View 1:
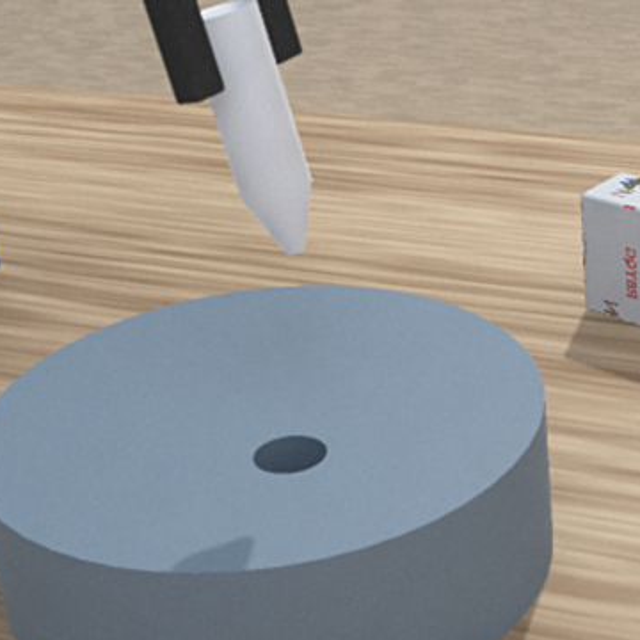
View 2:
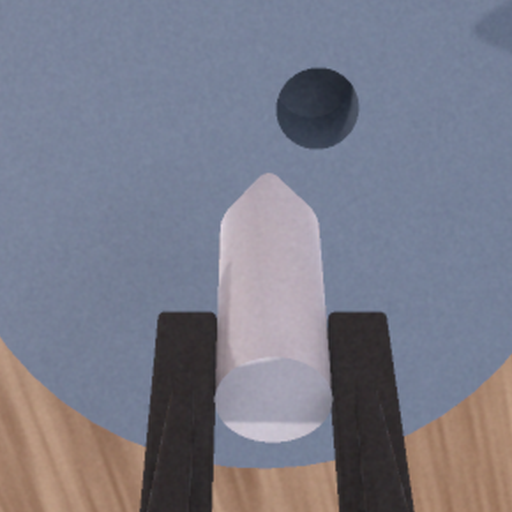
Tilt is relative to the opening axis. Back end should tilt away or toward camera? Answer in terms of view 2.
toward

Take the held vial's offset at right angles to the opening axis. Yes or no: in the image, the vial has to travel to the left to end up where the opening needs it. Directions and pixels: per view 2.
No

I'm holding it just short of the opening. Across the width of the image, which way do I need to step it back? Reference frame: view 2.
To the right.

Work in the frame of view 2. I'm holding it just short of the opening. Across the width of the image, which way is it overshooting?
To the left.
